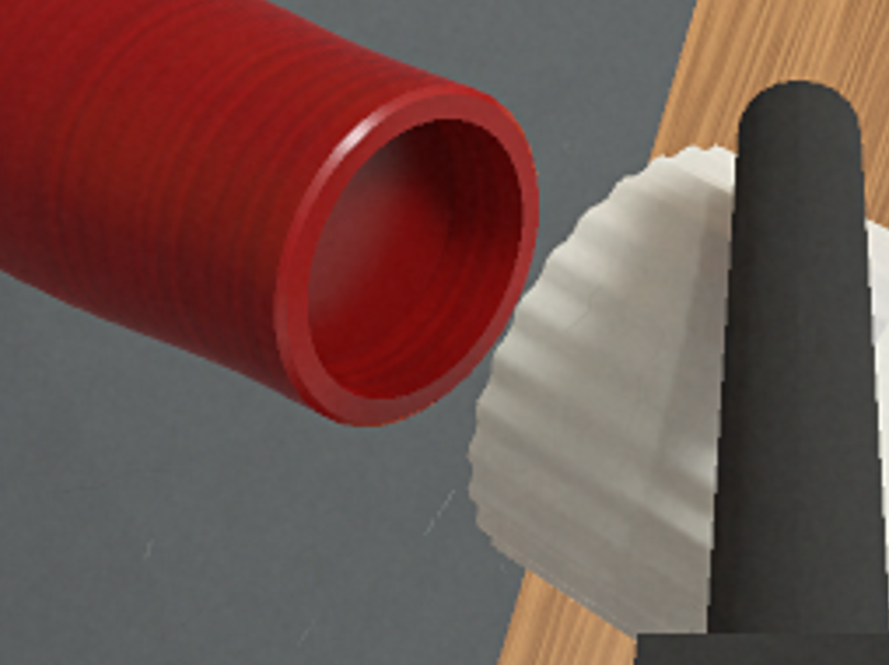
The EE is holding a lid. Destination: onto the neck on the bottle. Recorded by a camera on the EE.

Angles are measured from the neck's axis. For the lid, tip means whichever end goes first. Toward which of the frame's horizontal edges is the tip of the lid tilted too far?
Toward the top edge
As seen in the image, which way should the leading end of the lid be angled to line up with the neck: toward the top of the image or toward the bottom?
bottom
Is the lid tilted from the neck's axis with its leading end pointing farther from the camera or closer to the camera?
Closer
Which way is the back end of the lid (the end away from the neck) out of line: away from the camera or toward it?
Away from the camera
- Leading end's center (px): (629, 355)
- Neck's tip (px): (421, 260)
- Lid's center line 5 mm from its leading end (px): (674, 381)
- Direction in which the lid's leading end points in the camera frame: [-0.80, -0.41, 0.44]
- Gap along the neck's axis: 25.3 mm
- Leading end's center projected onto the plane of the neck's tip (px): (419, 263)
